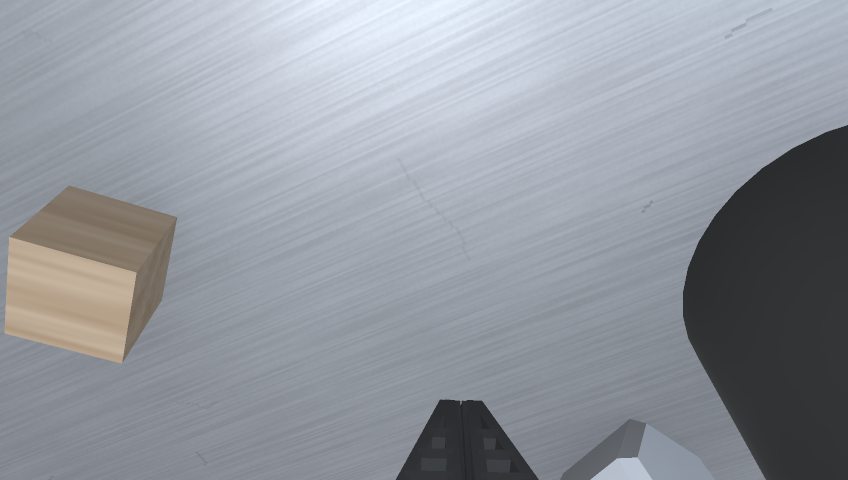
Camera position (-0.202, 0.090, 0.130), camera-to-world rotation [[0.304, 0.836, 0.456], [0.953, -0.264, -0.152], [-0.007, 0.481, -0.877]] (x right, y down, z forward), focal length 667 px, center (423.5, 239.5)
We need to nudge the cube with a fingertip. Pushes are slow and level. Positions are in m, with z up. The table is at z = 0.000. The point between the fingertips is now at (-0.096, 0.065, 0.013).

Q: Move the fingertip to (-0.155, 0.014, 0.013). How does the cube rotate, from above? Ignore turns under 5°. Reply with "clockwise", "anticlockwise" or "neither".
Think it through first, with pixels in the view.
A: The push goes from (460, 409) to (140, 252).
In the view, it goes mostly left.
The center of mass is at (94, 272).
The push's line passes above the center of mass.
Pushing left, above the center of mass, turns it counterclockwise.
Answer: anticlockwise
